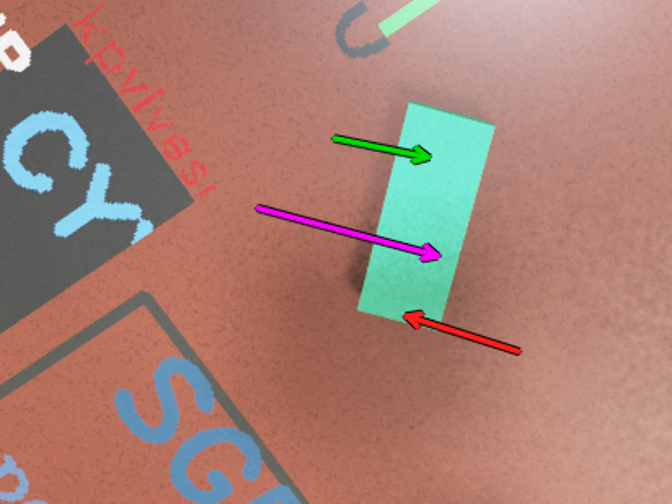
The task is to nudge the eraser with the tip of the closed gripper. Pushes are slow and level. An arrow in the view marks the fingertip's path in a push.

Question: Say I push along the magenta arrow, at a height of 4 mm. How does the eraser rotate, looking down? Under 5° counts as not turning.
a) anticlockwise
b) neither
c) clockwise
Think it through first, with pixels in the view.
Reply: The push goes from (258, 208) to (437, 255).
In the view, it goes mostly right.
The center of mass is at (425, 216).
The push's line passes below the center of mass.
Pushing right, below the center of mass, turns it counterclockwise.
Answer: a
